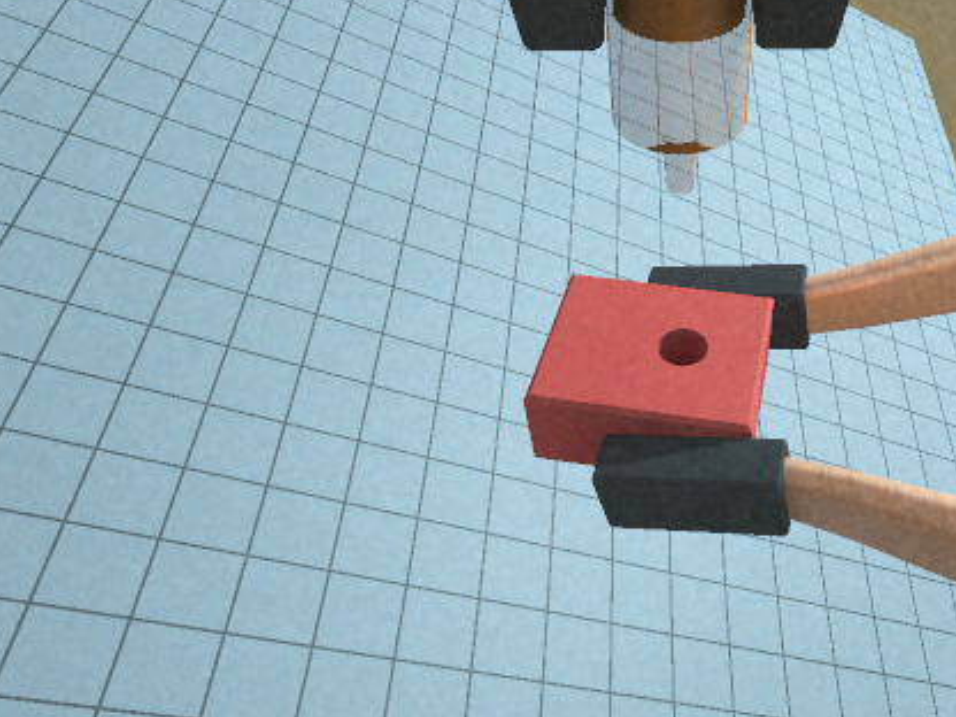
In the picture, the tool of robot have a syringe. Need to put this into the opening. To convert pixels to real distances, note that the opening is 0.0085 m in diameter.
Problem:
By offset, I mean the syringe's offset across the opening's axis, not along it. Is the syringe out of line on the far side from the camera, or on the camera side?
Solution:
On the far side from the camera, 4.5 mm.

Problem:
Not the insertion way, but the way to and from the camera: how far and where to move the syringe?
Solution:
4.5 mm closer to the camera

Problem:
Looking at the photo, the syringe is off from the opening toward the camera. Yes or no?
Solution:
No
